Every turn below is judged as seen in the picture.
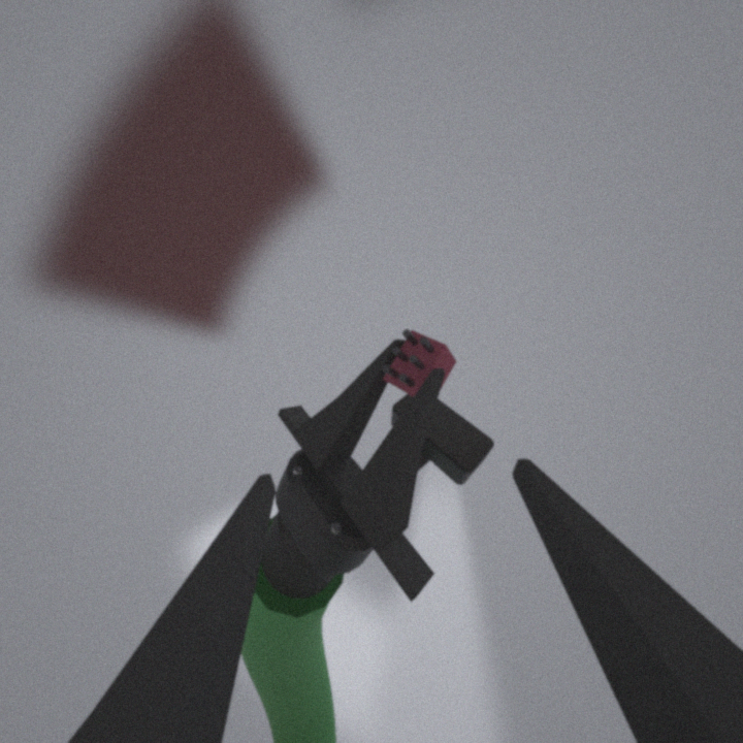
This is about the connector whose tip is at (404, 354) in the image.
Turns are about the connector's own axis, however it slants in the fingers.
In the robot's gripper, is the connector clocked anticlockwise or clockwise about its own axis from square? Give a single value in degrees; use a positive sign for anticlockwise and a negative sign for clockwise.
11

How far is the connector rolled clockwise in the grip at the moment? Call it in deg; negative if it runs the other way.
-11
